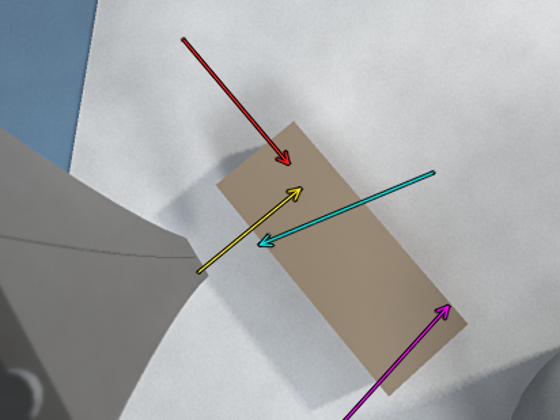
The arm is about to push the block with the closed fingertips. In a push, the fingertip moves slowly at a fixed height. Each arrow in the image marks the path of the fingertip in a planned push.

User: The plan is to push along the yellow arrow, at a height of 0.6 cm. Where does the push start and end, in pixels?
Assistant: From [198, 272] to [299, 188]

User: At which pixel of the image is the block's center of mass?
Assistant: [339, 252]

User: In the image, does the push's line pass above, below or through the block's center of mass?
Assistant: Above it

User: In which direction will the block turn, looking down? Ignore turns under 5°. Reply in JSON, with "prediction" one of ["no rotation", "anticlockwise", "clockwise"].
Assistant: {"prediction": "clockwise"}
